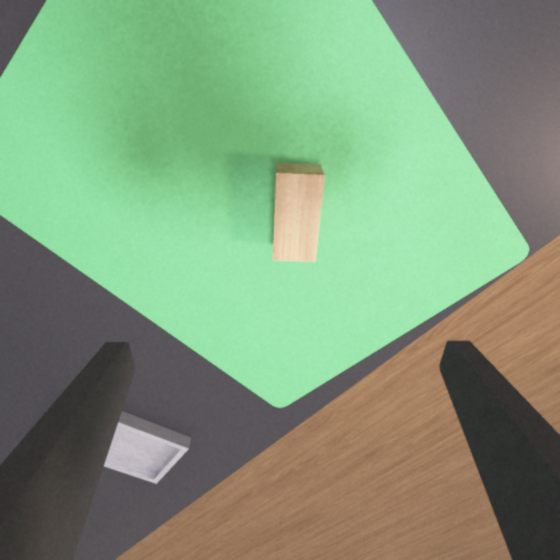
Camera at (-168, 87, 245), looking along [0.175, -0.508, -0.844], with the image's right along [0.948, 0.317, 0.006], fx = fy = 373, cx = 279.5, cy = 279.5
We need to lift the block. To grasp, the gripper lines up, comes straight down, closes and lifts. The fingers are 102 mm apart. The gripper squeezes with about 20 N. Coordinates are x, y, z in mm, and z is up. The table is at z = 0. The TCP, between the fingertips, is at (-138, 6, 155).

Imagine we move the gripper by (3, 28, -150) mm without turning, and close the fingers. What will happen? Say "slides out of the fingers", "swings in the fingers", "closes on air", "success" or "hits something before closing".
success

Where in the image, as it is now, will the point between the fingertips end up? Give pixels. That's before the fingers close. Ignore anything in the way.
(300, 157)

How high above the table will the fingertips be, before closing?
5 mm
